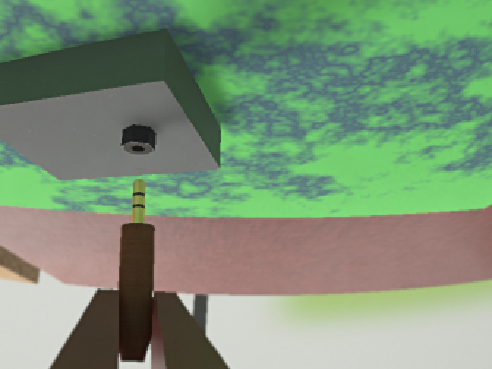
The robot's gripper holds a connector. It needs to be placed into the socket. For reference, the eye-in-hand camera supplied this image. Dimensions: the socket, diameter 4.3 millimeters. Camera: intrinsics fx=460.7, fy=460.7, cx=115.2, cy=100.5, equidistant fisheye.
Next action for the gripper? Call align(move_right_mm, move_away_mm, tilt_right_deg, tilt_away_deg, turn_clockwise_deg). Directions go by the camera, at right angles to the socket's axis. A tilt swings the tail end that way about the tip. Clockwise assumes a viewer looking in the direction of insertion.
align(-1.2, 2.8, -3, 3, 0)

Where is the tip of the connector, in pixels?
(139, 180)

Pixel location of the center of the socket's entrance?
(138, 148)

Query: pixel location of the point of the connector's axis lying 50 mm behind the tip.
(132, 359)

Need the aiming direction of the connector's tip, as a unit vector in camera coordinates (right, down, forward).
[0.05, -0.85, 0.53]

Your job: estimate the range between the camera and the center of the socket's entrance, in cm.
13.9 cm

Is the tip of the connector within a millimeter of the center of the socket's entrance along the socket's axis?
no

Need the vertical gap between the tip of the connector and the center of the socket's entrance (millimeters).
11 mm

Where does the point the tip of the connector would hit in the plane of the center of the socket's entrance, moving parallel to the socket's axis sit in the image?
(142, 145)

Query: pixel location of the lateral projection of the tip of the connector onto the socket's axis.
(134, 183)

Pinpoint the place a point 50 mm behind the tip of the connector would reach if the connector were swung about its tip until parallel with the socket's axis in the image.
(121, 358)
